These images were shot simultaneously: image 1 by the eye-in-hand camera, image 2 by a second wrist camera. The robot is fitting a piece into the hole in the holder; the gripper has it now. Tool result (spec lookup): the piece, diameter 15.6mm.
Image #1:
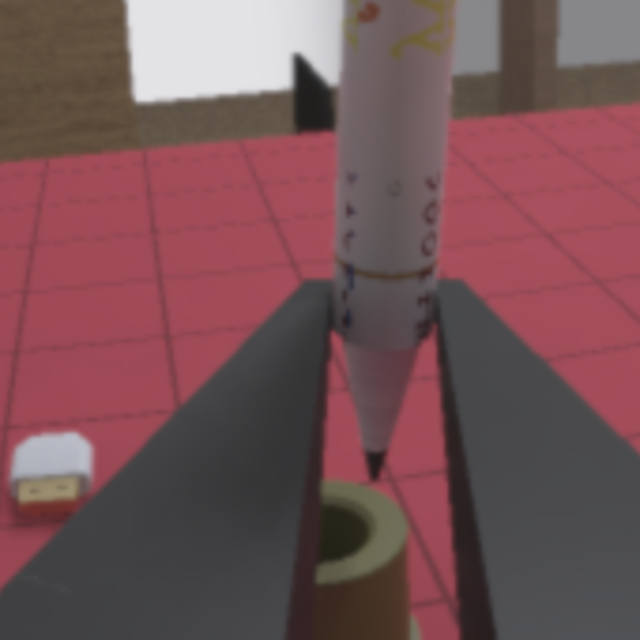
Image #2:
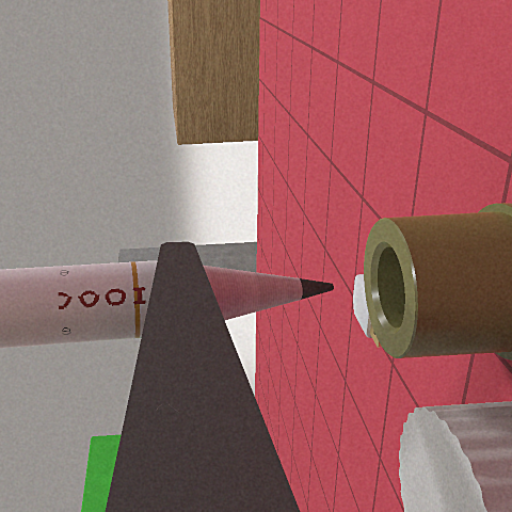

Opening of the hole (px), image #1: (315, 528)
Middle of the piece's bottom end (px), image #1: (373, 479)
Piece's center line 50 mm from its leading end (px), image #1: (388, 206)
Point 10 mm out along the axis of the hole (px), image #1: (312, 483)
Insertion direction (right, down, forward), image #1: [0.03, 0.96, 0.28]
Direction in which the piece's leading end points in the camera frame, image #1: [-0.04, 0.93, 0.36]
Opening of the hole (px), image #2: (386, 287)
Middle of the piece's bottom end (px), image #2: (332, 286)
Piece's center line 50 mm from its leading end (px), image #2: (98, 302)
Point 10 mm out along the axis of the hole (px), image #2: (345, 289)
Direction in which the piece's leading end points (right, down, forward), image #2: [0.99, -0.05, 0.13]
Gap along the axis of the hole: 17.2 mm
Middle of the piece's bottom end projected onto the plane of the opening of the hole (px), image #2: (411, 282)
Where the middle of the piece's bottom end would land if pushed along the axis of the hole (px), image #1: (377, 559)
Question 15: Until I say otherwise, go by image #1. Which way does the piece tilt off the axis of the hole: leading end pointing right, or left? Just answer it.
Left
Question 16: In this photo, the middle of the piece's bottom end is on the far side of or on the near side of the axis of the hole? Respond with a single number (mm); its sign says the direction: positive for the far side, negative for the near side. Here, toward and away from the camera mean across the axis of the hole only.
-10.6
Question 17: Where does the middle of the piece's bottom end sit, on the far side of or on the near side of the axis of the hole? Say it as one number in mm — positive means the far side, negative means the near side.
-10.6
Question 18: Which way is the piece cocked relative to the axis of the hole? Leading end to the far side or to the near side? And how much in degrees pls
Far side, 5°
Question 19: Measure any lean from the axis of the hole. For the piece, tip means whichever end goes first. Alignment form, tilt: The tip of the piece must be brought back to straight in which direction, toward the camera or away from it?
The tip must be brought back 5° toward the camera.
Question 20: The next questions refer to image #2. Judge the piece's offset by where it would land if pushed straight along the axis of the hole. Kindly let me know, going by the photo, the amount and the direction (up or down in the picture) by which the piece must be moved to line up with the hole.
Down, 0.8 mm
